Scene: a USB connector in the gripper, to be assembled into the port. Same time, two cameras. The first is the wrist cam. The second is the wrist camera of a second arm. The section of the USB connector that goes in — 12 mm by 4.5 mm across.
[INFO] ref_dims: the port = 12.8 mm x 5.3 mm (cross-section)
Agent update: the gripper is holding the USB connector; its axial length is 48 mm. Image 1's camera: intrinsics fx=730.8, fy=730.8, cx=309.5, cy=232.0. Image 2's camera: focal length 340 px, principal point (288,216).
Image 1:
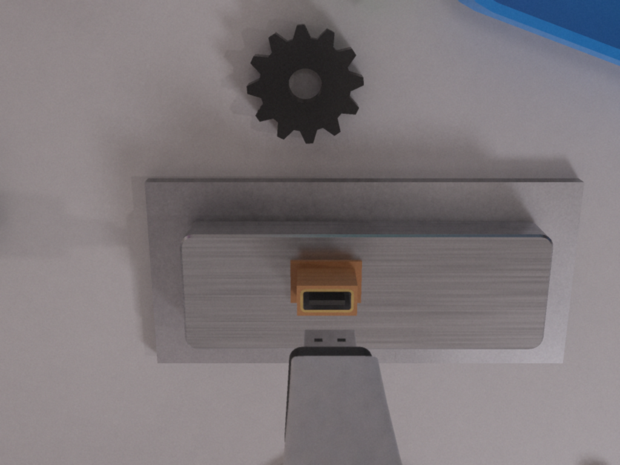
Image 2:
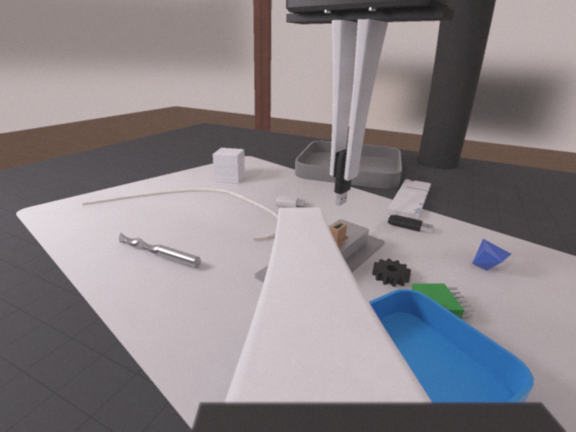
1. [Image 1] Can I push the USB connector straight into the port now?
Yes. It's lined up and straight, so push it straight in.
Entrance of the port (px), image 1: (327,300)
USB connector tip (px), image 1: (329,338)
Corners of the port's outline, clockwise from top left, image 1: (302,291), (351,291), (351,309), (303,309)
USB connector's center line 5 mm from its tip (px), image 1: (329,347)
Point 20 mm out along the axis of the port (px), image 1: (328,333)
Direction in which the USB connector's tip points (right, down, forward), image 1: [0.00, -0.30, 0.95]
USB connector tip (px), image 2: (340,203)
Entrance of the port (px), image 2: (338,225)
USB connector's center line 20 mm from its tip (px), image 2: (343,182)
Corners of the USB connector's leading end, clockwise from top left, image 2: (335,204), (342,200), (346,202), (339,206)
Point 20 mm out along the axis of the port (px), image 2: (340,205)
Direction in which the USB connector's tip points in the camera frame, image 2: [-0.03, 0.90, 0.43]
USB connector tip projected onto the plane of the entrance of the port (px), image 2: (338,225)
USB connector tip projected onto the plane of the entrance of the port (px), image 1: (327,300)
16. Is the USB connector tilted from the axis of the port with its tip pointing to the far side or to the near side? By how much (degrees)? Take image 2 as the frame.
0.0 deg
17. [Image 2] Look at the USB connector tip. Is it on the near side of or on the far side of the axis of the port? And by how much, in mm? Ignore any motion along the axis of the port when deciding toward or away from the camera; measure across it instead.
0.0 mm
